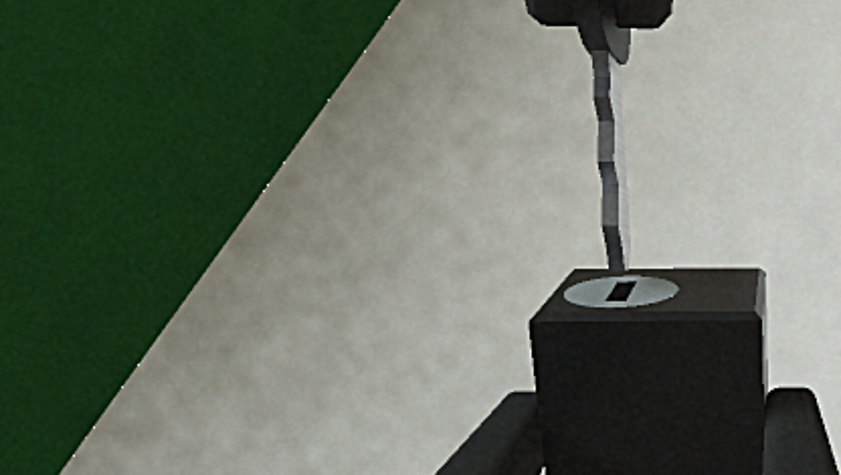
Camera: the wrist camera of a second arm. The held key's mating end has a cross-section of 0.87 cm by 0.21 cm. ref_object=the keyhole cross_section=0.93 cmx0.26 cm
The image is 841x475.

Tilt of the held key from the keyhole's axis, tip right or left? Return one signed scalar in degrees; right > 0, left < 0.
-0.7

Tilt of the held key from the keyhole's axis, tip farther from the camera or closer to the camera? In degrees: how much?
Closer, 15.0 deg
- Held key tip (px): [618, 269]
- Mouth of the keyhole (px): [621, 291]
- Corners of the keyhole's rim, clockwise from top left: [617, 281], [637, 281], [626, 301], [604, 301]
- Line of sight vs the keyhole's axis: 74.1 deg
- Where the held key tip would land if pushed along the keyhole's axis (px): [619, 287]
